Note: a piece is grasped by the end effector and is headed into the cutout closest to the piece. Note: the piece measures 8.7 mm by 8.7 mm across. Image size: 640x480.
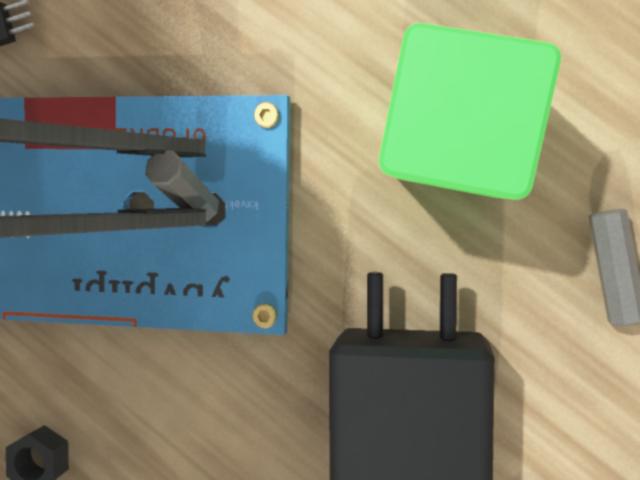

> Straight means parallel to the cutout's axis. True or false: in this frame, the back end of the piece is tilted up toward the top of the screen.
True
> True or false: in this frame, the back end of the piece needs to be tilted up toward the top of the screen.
False
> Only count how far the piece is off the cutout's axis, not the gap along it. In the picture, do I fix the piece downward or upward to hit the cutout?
Fix it downward in the picture.
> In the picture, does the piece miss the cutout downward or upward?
It misses upward in the picture.
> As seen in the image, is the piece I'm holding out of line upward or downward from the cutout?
upward
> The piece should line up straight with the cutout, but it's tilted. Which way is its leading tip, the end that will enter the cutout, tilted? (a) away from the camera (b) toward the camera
a
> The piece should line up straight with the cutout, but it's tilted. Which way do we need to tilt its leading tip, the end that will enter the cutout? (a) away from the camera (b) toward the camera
b
